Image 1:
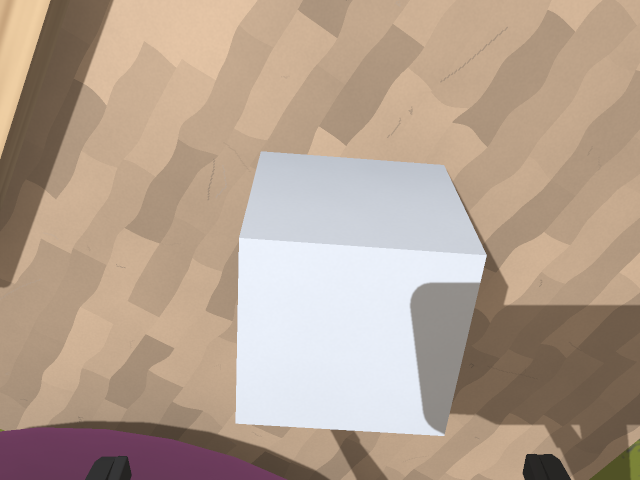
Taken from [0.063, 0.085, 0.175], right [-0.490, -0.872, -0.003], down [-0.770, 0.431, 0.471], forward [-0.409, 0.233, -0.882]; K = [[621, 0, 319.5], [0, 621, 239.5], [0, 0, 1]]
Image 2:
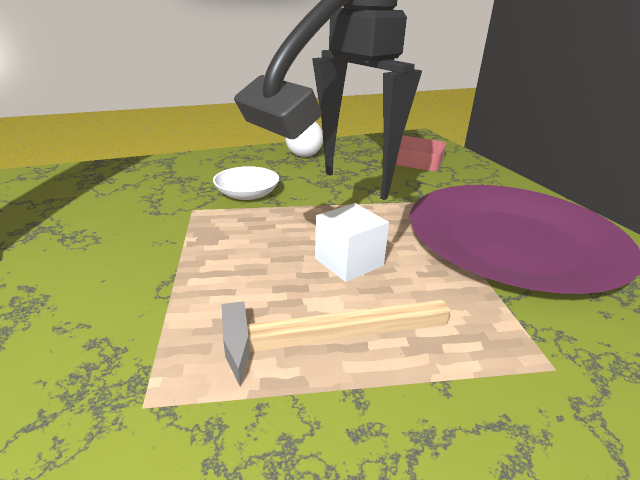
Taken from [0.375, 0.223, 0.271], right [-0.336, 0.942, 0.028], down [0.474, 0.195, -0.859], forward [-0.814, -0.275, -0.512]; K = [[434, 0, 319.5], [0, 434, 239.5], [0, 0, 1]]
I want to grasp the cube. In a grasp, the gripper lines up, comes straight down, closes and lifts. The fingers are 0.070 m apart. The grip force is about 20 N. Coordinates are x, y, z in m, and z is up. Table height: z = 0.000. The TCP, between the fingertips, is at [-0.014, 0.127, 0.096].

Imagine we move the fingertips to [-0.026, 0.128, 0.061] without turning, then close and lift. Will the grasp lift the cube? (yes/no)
no

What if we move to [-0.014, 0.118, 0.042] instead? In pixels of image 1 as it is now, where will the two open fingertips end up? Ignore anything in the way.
[219, 280] and [497, 278]

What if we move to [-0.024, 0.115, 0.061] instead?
[241, 353] and [545, 351]
